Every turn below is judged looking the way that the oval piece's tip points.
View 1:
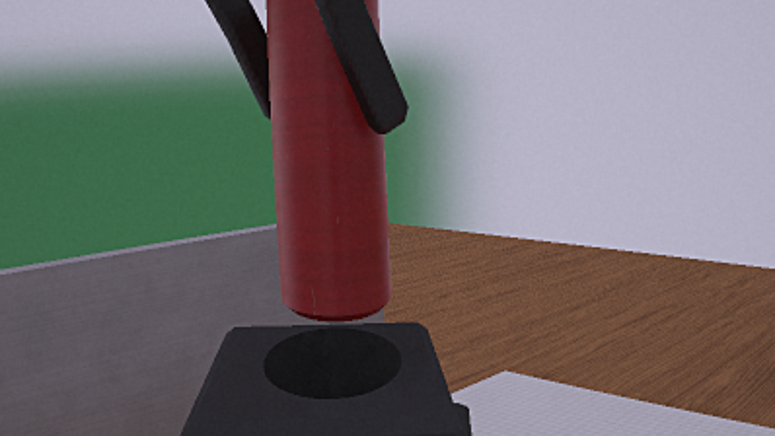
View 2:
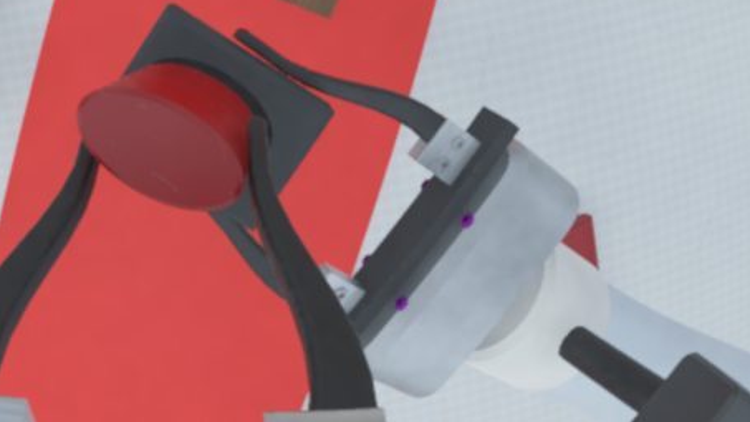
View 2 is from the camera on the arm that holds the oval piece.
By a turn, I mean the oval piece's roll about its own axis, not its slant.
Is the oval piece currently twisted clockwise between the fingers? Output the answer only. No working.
yes
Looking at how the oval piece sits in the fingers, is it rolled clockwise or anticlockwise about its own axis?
clockwise
